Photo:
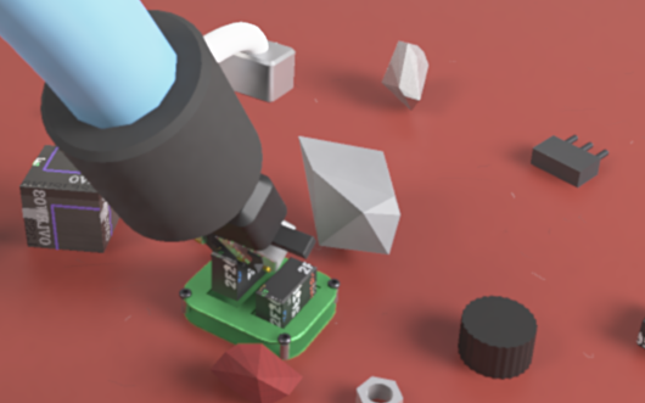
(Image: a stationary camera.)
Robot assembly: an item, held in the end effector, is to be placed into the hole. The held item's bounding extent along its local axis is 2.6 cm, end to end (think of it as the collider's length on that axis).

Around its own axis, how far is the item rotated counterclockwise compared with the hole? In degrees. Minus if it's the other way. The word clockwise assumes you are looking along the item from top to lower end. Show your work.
Across its lower end, its midline runs from (231, 274) to (254, 284)
Matched to the hole, that would run from (231, 274) to (254, 284)
So it's rolled about 0°
Answer: 0
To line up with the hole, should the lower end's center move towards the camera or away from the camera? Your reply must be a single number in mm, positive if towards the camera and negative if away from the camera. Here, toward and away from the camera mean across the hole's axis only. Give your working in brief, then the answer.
Lower end at (242, 279), hole at (241, 280)
Gap along the axis ≈ 3.7 mm
Pushed straight in, it lands at (242, 284)
Its miss has a component of 4.0 px towards the camera
Scale that way ≈ 1.24 px/mm
Offset = 4.0 / 1.24 = 3.2 mm
Answer: -3.2
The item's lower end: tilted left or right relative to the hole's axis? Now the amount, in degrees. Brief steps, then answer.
Lower end at (242, 279)
10 mm back along its center line: (242, 264)
If it were straight, that would be at (242, 264)
The difference has a component of 0.1 px right
At about 1.9 px/mm, that's 0.1 / 1.9 = 0.1 mm
Its top leans asin(0.1 / 10) = 1° that way, so its lower end points left
Answer: 1° left
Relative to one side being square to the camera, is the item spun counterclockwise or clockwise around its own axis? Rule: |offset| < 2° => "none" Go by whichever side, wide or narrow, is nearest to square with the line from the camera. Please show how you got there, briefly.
Across its lower end, its midline runs from (231, 274) to (254, 284)
Square to the camera, that would run from (228, 279) to (256, 279)
So it's rolled about 35° clockwise
Answer: Clockwise
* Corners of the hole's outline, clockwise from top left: (205, 293), (246, 255), (277, 268), (237, 308)
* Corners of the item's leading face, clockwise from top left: (213, 291), (248, 258), (270, 268), (236, 301)
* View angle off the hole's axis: 50°
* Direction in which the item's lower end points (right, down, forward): [-0.03, 0.88, 0.47]
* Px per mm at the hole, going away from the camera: 1.2
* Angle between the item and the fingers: 31°
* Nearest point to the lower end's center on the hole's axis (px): (241, 275)
